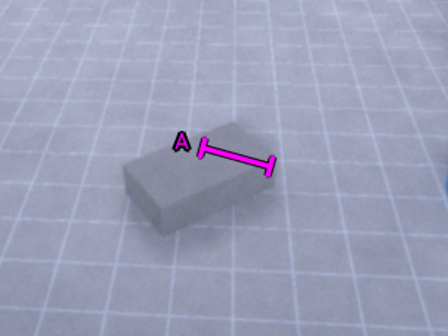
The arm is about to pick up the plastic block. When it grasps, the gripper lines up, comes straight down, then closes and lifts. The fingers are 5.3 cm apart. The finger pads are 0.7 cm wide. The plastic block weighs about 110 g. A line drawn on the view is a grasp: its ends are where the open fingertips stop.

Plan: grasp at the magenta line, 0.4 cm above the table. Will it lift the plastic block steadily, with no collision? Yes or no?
No
